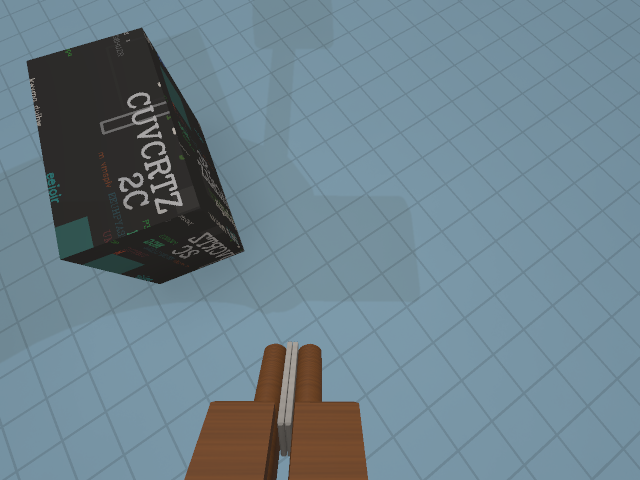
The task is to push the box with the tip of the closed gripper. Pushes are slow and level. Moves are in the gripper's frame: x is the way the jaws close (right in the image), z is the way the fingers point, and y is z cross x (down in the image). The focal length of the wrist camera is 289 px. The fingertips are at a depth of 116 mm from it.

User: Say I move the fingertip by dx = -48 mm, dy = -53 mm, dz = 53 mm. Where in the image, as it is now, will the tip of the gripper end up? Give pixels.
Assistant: (197, 187)

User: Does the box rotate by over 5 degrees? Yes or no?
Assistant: Yes

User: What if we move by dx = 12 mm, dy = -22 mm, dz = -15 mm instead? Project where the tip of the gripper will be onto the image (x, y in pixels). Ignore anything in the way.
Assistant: (325, 351)

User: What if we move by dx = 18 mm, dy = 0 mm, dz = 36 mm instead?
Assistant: (334, 298)

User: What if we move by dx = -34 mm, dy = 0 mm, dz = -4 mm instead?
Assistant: (204, 365)

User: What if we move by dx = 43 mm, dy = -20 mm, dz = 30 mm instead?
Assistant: (390, 274)

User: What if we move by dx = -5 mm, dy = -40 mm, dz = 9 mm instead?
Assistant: (276, 261)

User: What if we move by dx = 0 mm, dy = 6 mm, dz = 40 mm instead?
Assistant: (300, 301)

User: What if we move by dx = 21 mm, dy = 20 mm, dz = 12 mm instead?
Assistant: (341, 364)
